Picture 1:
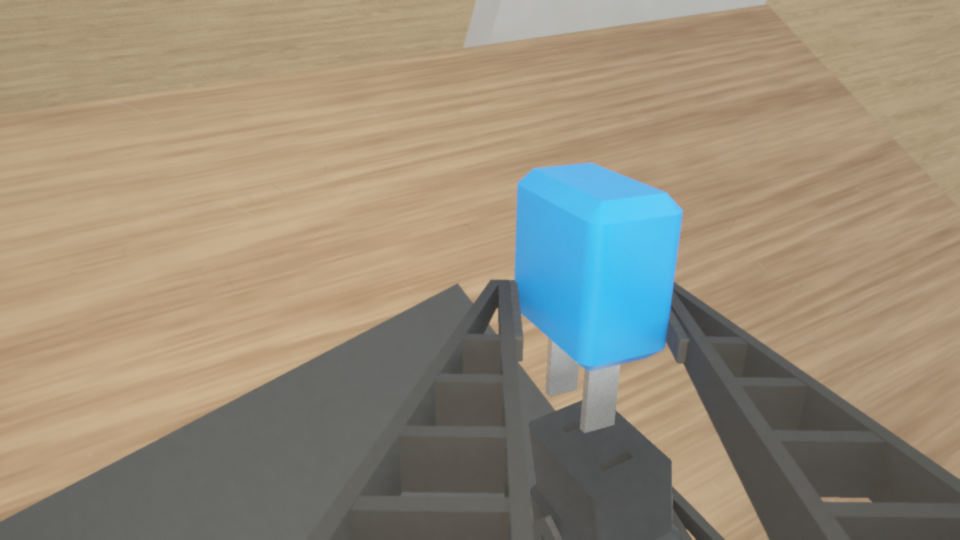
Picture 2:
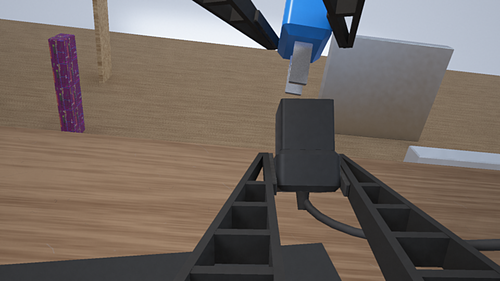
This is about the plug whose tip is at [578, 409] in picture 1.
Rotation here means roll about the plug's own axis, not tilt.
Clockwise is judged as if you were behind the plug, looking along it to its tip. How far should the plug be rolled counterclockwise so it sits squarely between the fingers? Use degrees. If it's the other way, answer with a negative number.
-24
